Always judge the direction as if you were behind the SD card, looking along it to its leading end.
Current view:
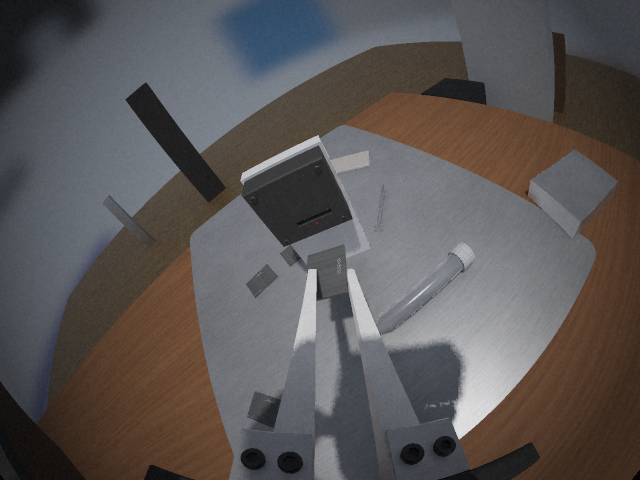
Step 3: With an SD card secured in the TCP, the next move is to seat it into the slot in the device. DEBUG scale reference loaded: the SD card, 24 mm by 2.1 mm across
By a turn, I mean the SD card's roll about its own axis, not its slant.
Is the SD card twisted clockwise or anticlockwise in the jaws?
Anticlockwise
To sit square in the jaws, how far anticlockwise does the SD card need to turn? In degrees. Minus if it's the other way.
-26.6
